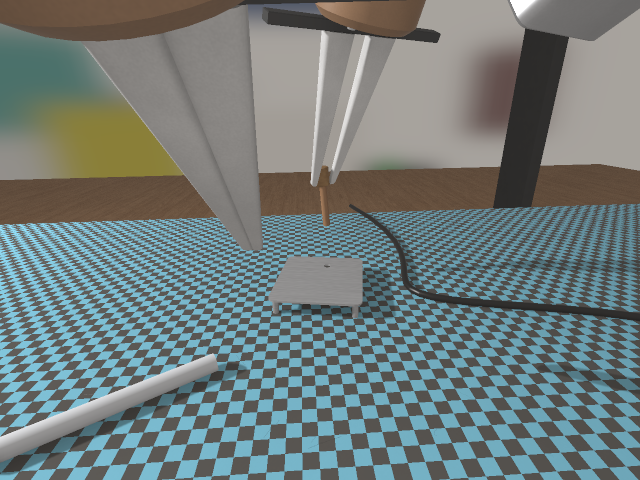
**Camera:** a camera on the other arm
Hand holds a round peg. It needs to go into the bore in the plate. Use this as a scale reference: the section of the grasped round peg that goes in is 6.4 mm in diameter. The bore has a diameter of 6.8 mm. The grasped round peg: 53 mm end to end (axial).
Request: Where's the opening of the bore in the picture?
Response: (327, 265)

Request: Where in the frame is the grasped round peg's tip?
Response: (326, 224)

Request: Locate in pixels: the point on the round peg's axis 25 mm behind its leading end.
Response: (324, 198)

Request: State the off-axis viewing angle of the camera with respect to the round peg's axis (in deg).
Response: 69 deg

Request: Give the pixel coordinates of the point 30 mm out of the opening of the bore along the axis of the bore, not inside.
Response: (326, 236)

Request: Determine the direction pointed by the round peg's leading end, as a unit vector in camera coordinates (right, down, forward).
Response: [0.10, 0.91, 0.40]

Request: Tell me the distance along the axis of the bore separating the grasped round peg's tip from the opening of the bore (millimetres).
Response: 41.4 mm

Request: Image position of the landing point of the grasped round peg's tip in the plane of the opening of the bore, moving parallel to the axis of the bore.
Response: (327, 265)

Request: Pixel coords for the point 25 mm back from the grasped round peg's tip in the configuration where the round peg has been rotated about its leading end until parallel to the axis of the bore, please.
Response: (326, 198)

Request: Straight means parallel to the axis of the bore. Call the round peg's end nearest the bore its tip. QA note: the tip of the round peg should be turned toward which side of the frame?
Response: Left

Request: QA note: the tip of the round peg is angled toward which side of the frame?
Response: Right
